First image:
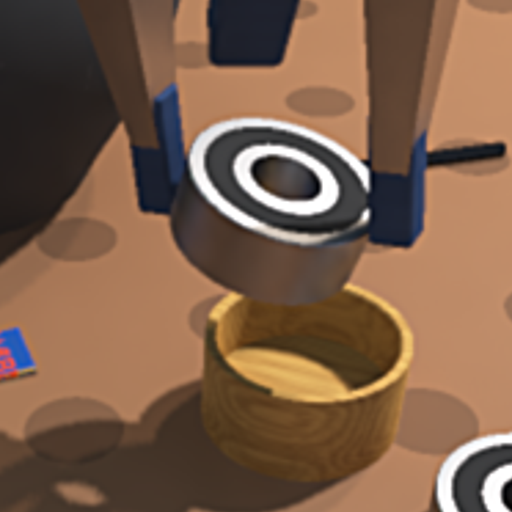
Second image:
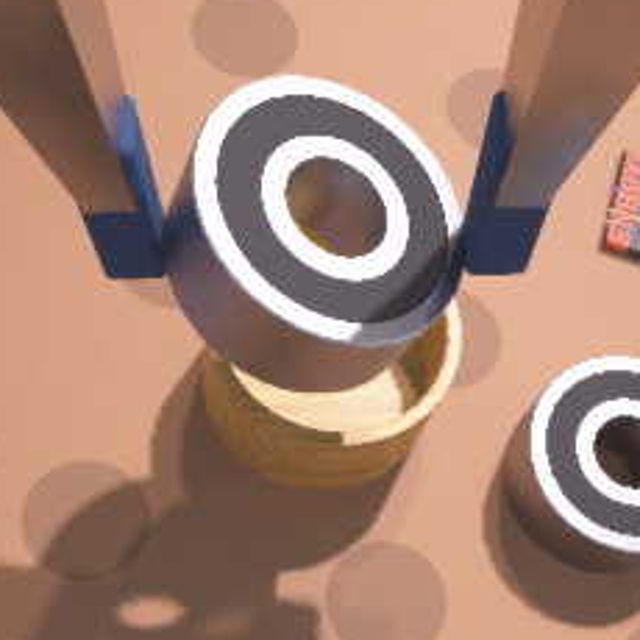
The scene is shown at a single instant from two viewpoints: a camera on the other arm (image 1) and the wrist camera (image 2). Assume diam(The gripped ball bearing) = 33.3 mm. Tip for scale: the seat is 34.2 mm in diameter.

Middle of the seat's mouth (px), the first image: (307, 335)
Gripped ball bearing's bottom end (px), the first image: (262, 237)
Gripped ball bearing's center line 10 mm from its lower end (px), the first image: (280, 192)
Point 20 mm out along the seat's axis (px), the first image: (319, 243)
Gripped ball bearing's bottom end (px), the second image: (295, 268)
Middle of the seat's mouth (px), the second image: (335, 323)
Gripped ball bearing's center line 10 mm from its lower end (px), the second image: (327, 221)
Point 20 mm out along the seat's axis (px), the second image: (359, 243)
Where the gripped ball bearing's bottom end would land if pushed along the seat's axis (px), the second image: (278, 353)
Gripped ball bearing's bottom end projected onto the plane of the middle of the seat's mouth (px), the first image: (254, 337)

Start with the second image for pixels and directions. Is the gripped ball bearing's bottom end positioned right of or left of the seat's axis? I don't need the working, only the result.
Left

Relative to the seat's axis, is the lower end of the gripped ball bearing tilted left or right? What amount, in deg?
14 degrees left

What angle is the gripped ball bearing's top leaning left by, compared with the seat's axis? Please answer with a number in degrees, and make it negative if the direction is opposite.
-14

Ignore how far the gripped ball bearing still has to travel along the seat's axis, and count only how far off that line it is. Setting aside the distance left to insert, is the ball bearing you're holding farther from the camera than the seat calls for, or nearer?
Nearer

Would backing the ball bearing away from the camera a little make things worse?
No

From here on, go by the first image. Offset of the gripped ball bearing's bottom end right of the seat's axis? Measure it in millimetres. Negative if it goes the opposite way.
-10
